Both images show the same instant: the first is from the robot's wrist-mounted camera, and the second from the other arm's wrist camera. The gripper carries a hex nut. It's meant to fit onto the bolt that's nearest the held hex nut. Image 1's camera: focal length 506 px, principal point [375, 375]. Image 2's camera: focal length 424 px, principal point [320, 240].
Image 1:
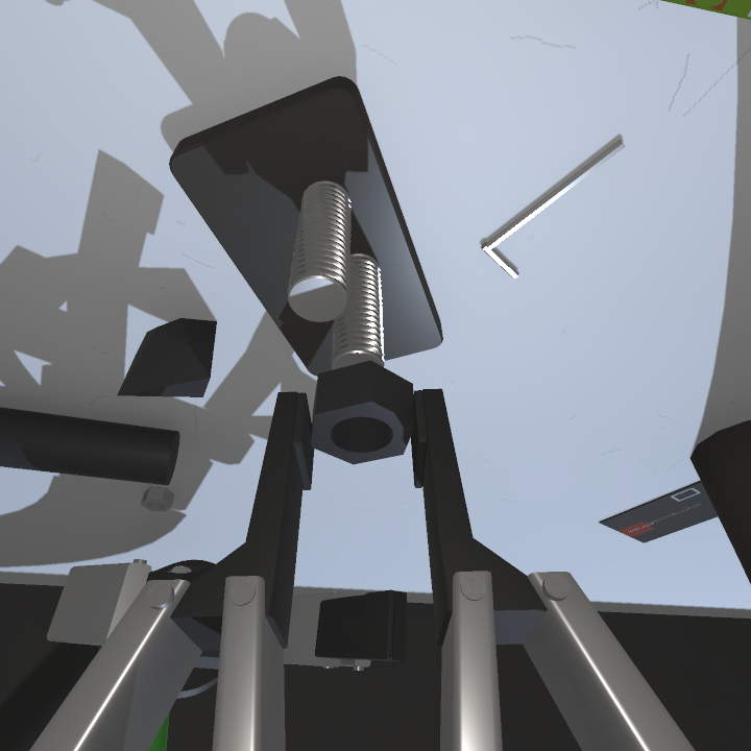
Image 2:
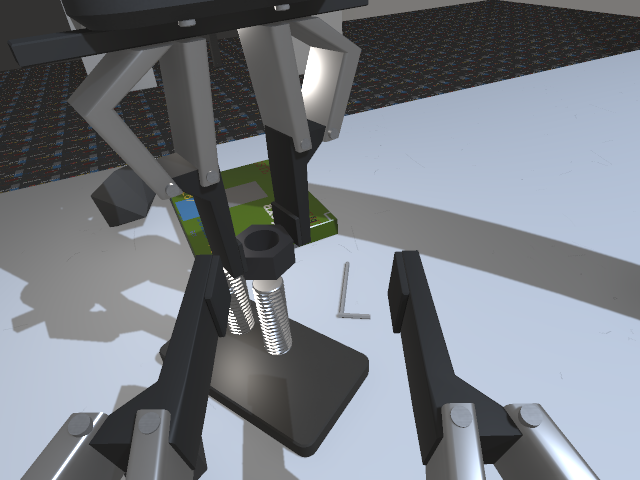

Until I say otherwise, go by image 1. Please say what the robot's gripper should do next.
Shift the hex nut 0.0012 m left and 0.0014 m away from the camera. Then guide it straight on.
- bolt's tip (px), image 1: [357, 369]
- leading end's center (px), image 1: [361, 394]
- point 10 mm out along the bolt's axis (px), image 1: [357, 396]
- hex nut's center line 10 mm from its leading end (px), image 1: [361, 424]
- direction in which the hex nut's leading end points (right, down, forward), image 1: [-0.02, -0.76, 0.65]
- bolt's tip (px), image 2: [267, 281]
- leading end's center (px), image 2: [265, 262]
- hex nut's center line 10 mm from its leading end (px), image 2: [262, 246]
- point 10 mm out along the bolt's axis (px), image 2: [264, 266]
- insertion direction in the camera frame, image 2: [0.06, 0.81, 0.59]
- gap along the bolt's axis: 0.0106 m
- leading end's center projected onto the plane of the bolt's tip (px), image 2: [268, 279]
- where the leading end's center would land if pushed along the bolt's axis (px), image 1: [361, 366]
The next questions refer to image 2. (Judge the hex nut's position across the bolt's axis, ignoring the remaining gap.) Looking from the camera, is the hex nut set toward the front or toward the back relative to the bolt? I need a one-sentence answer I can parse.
It is set toward the back.
